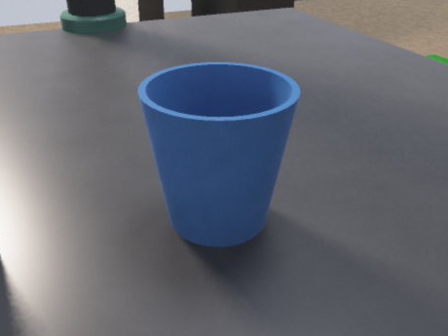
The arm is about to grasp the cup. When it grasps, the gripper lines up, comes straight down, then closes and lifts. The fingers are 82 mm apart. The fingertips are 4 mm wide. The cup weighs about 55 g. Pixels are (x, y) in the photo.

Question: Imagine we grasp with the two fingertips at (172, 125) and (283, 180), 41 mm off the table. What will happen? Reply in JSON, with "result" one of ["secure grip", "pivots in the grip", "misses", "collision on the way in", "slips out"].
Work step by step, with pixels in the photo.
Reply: Way in: clear.
The fingers overlap it by 35 mm from their tips.
Width at the pads: 76 mm
Once gripped, the pads press on it head-on.
Weight: about 55 g
Center of mass: (217, 160), 3 mm horizontally from the middle of where it's gripped
The pads can hold that.
Answer: {"result": "secure grip"}
